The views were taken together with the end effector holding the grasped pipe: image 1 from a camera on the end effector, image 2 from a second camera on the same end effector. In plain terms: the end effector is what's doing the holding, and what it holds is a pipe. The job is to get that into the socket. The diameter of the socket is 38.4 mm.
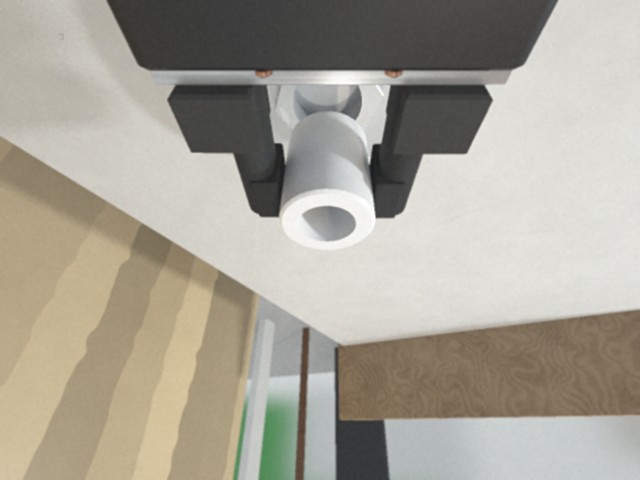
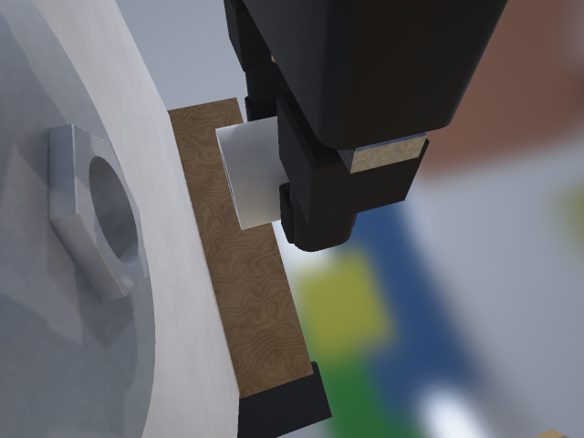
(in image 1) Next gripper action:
Move the pipe 2.0 mm away from the camera. Then slide it straight in.
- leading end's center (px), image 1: (327, 147)
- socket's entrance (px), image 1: (327, 104)
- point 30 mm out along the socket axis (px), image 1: (327, 138)
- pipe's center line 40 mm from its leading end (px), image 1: (326, 212)
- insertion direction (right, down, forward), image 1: [0.02, -0.82, 0.57]
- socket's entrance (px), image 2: (116, 211)
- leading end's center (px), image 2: (228, 180)
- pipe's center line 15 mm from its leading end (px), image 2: (269, 171)
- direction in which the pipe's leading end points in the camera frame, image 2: [-0.95, 0.25, -0.16]
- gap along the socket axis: 39.5 mm
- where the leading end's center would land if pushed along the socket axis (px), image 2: (114, 207)
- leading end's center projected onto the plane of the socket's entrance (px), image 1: (327, 101)
